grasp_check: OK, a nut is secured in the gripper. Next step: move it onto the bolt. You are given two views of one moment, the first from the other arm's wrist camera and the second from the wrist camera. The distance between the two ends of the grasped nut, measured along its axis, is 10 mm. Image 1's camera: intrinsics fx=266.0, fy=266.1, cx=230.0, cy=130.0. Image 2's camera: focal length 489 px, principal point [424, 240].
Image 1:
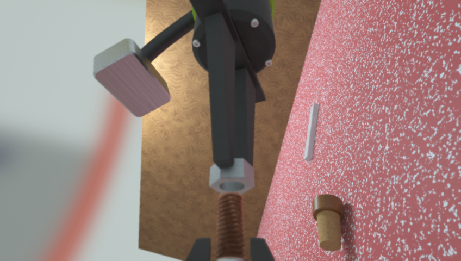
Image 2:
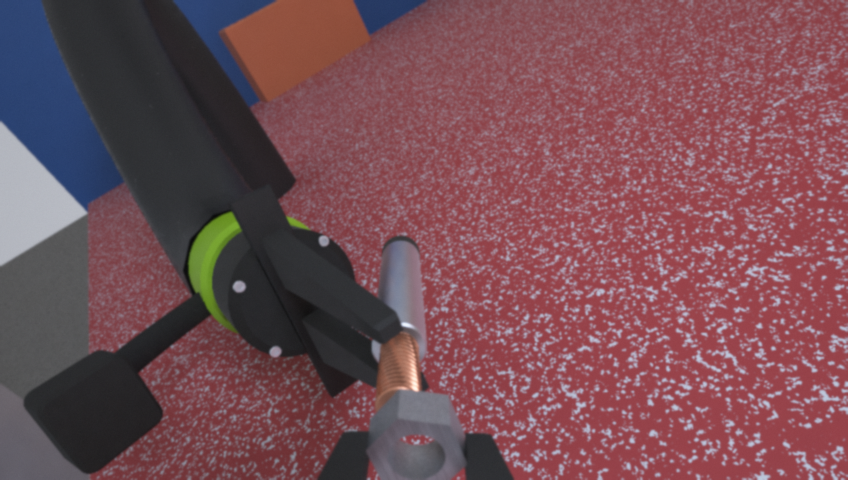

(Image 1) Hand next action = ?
Swing the nut's tail end 2.5 degrees to the far side, pivoting on its leading end. Move the nut 0.07 cm left and 0.45 cm to the near side. Then slide it straight on.
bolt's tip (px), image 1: [230, 197]
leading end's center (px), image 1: [231, 186]
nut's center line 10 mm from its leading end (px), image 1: [231, 168]
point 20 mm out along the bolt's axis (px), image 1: [230, 159]
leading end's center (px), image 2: [417, 424]
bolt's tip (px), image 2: [398, 407]
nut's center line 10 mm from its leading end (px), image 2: [416, 456]
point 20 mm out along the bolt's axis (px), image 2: [397, 469]
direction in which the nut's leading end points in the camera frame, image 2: [0.00, -0.35, 0.94]
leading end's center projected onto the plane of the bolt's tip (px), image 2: [416, 403]
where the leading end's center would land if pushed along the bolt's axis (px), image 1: [231, 201]
